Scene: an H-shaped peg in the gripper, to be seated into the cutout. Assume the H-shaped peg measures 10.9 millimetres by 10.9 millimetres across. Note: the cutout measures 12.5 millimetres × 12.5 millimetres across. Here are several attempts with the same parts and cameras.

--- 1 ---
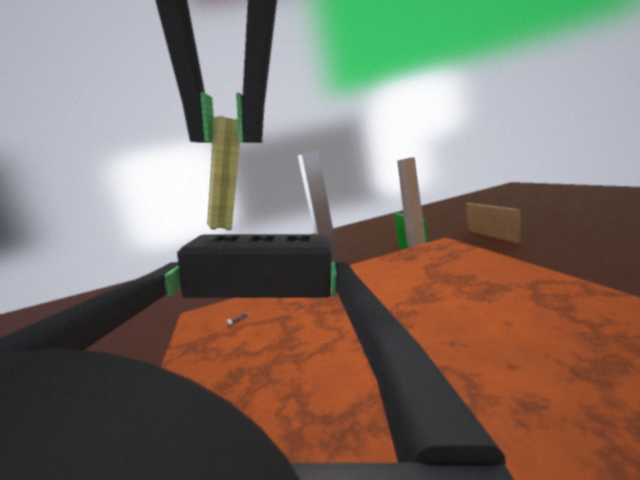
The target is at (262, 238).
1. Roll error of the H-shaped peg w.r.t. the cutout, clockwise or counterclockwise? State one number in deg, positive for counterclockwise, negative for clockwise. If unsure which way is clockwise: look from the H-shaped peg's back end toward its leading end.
29
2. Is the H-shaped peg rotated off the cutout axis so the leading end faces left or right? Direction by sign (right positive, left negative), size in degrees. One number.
-9
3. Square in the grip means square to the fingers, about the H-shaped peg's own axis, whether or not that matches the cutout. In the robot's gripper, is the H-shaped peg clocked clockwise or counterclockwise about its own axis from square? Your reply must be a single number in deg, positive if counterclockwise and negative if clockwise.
29
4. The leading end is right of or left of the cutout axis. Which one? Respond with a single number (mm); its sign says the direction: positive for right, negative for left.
-22

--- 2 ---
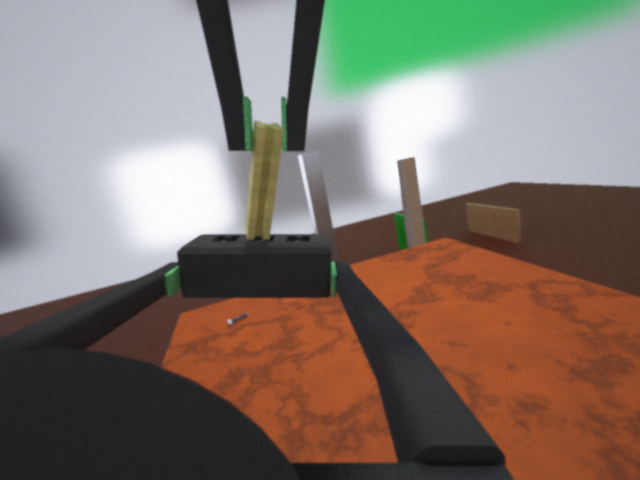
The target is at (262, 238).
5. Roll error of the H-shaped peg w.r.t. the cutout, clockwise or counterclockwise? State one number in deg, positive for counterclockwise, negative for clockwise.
19
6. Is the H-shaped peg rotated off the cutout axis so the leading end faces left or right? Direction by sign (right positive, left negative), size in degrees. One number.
-8
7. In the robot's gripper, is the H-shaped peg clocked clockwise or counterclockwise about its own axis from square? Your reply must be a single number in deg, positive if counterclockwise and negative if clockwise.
14
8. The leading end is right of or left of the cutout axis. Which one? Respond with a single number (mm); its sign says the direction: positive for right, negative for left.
-3
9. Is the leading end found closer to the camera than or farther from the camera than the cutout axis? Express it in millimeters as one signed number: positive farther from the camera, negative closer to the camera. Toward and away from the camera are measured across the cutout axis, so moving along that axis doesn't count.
-9

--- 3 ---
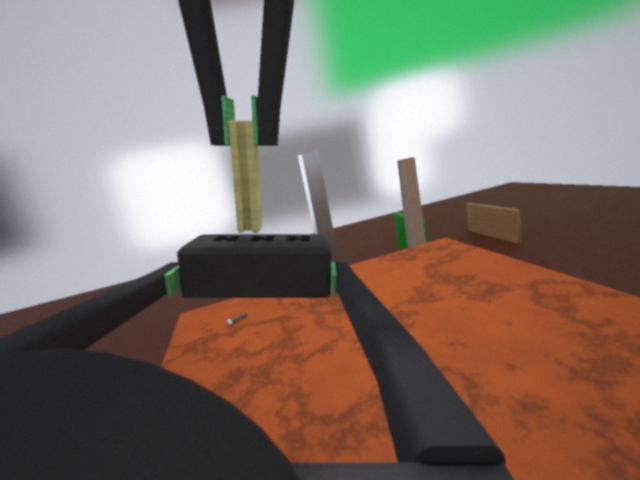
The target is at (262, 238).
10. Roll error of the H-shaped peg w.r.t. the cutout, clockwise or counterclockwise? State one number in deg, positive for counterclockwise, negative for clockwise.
0
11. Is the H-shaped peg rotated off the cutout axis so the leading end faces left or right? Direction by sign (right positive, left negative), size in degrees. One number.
0
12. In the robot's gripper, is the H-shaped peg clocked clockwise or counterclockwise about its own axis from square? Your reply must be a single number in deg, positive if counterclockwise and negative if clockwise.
5
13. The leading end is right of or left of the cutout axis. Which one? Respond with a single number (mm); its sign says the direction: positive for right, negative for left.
-6

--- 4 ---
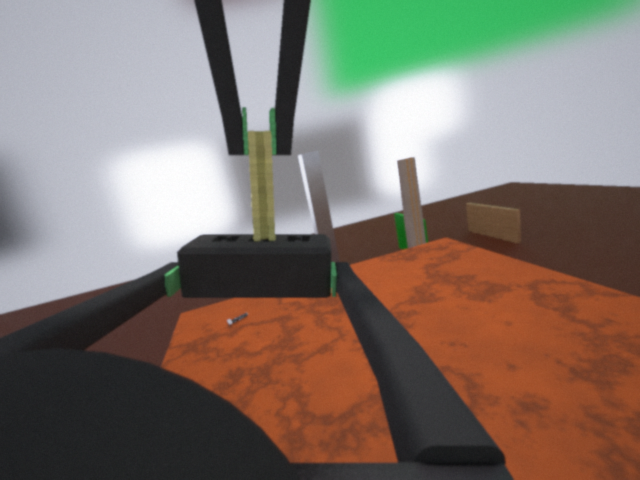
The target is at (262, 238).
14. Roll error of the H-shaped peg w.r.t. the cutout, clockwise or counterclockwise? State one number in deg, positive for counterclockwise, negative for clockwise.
13
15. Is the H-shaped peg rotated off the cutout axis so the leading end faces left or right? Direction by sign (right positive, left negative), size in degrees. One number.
0
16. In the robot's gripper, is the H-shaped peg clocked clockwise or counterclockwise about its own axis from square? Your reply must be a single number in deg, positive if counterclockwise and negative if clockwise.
0
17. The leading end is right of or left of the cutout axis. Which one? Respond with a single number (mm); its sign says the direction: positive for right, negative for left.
1
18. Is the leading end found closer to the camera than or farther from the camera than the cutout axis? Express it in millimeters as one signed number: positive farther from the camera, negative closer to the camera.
-2
